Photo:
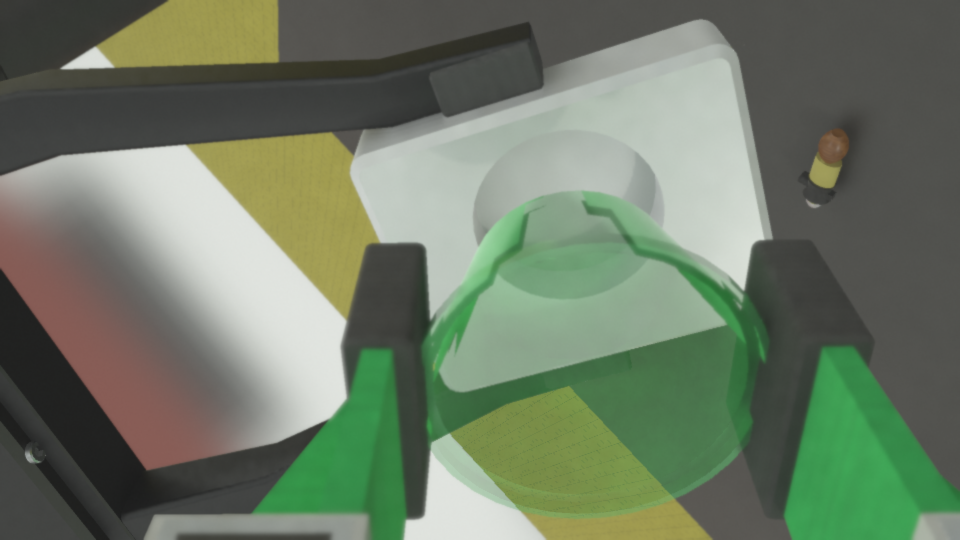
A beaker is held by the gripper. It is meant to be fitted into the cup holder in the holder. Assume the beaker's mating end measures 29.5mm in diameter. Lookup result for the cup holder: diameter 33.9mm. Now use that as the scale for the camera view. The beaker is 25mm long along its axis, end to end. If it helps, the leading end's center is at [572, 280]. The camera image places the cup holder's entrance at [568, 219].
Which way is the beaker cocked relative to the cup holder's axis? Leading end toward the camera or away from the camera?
toward
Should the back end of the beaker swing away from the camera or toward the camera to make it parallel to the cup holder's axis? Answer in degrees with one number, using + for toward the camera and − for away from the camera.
2
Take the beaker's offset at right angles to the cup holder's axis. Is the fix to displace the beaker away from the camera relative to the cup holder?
Yes
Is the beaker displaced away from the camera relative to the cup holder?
No
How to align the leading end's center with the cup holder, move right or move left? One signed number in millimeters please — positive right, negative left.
0.8
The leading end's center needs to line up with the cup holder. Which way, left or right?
right
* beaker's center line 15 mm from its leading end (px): [583, 344]
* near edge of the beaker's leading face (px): [559, 192]
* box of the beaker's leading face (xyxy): [470, 190, 674, 359]
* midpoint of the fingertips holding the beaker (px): [583, 328]
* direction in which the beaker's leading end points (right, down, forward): [-0.01, -0.55, 0.84]
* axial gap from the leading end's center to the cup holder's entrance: 29.6 mm
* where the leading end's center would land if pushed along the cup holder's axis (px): [559, 190]
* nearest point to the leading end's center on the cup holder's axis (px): [582, 313]
